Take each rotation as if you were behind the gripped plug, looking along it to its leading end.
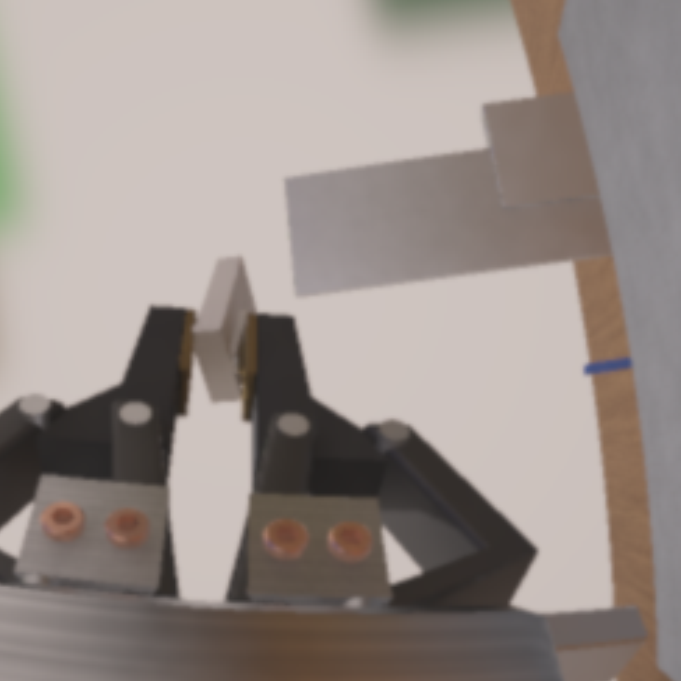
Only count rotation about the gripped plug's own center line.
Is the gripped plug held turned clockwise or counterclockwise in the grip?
Counterclockwise
